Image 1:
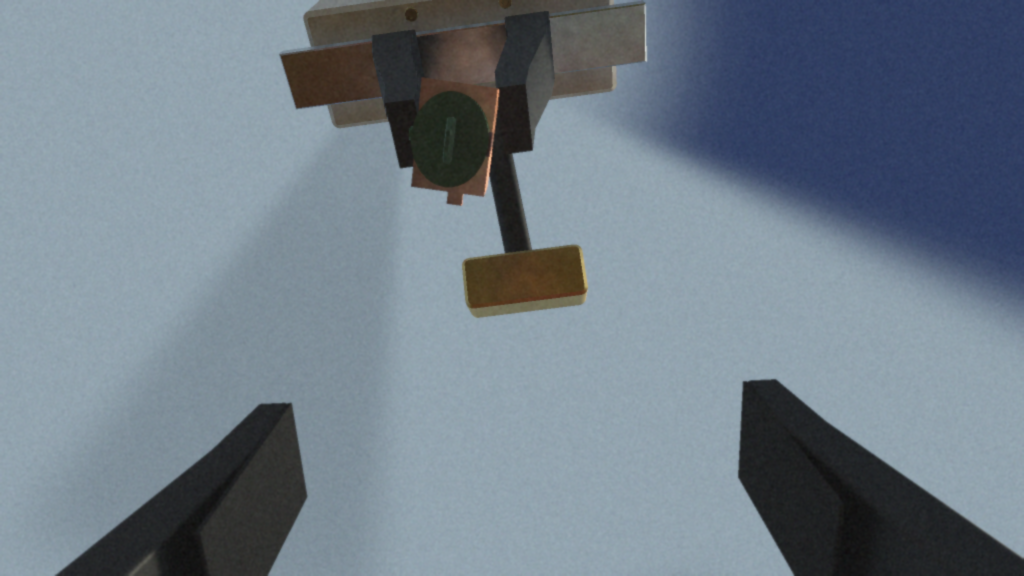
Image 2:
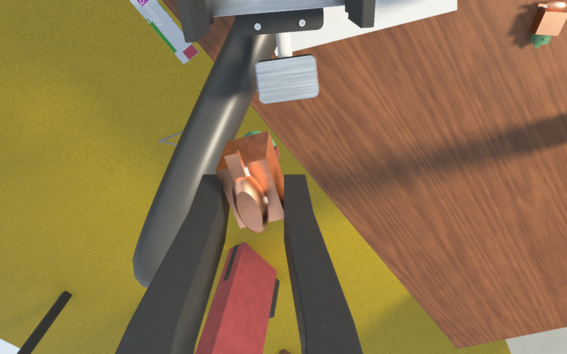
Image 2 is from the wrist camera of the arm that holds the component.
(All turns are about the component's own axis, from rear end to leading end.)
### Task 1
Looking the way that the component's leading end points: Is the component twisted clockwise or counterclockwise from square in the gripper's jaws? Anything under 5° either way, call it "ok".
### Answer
Counterclockwise
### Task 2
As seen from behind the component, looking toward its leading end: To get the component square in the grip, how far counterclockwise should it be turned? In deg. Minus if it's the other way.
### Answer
-15
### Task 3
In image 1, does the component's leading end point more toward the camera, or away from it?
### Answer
Toward
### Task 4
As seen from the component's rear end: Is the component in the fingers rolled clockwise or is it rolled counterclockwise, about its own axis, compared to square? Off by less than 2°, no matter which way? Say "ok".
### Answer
Counterclockwise
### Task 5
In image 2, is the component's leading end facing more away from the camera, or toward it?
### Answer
Away
